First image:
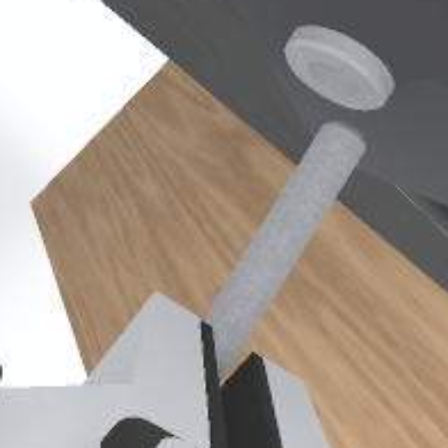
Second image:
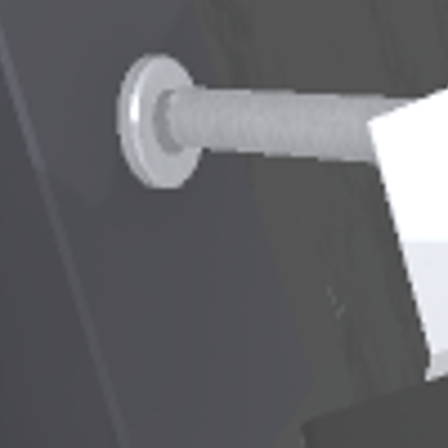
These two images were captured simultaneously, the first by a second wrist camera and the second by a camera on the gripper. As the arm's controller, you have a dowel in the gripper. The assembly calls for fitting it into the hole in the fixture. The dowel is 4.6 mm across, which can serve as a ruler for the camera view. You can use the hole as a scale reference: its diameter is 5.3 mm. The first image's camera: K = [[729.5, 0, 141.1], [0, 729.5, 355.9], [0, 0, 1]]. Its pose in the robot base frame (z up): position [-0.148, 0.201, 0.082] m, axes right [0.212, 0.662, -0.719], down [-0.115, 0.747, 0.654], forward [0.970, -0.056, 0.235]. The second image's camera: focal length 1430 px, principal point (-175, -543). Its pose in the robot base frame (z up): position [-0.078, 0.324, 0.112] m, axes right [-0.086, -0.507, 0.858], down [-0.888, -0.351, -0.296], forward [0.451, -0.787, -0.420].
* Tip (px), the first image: (348, 130)
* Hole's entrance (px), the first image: (332, 79)
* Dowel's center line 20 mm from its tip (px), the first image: (235, 313)
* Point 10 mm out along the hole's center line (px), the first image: (274, 173)
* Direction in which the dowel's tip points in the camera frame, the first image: [0.52, -0.85, -0.07]
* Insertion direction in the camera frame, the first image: [0.52, -0.85, -0.07]
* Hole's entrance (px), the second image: (171, 121)
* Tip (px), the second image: (175, 116)
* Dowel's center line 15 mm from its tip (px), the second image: (339, 127)
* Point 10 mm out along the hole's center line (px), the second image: (273, 129)
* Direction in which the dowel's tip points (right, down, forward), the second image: [-0.68, 0.26, 0.69]
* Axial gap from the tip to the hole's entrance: 3.1 mm
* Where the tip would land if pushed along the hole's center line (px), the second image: (145, 114)
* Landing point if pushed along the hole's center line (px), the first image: (366, 101)

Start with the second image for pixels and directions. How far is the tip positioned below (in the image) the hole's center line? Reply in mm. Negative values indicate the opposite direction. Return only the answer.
-0.5

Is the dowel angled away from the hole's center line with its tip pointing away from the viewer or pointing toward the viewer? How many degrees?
0°

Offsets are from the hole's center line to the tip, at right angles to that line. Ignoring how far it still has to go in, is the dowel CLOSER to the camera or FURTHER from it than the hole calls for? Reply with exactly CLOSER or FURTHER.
CLOSER
